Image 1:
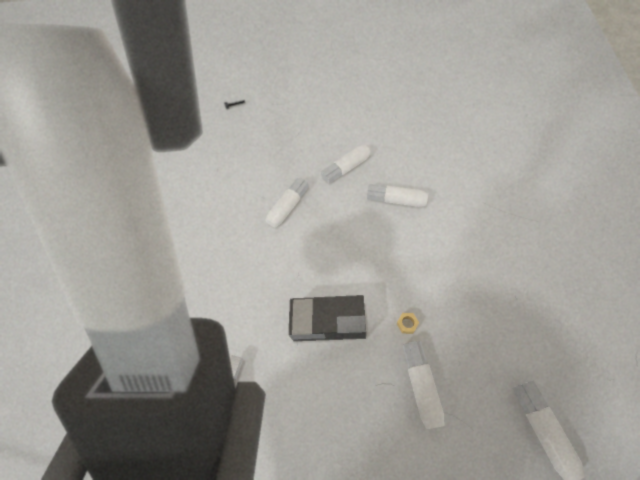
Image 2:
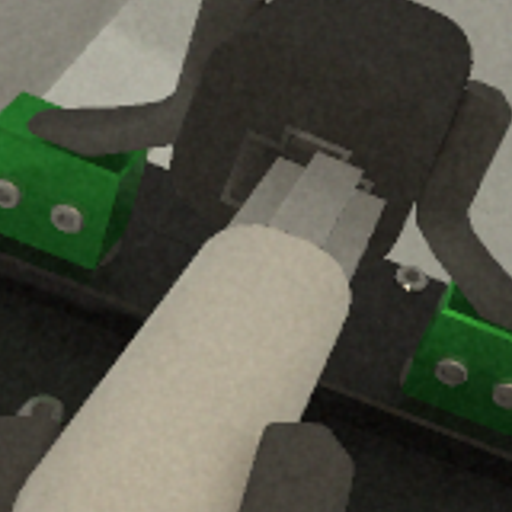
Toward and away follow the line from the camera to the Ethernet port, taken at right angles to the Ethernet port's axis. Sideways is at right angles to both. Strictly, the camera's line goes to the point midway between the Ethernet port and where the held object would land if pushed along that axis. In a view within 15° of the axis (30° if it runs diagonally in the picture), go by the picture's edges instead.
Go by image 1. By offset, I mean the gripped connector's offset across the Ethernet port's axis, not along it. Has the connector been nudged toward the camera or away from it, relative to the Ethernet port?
Toward it
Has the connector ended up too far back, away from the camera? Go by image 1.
No
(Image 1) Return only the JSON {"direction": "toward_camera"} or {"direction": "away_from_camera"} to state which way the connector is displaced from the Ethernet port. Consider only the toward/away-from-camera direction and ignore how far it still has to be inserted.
{"direction": "toward_camera"}
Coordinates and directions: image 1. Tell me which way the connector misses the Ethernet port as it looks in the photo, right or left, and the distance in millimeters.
Right, 2.2 millimeters
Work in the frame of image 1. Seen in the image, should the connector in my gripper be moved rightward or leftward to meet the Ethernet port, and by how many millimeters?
Leftward, 2.2 mm
